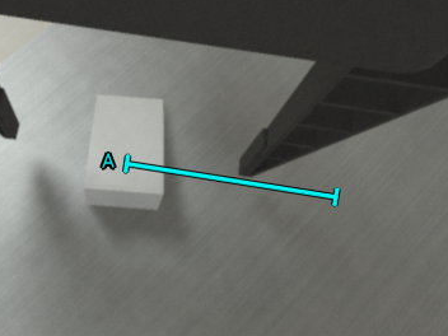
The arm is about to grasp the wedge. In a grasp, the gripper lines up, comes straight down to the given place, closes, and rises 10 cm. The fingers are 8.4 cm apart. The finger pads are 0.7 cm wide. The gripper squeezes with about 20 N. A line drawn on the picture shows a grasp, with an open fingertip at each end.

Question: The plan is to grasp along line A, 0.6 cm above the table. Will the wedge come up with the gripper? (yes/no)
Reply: no
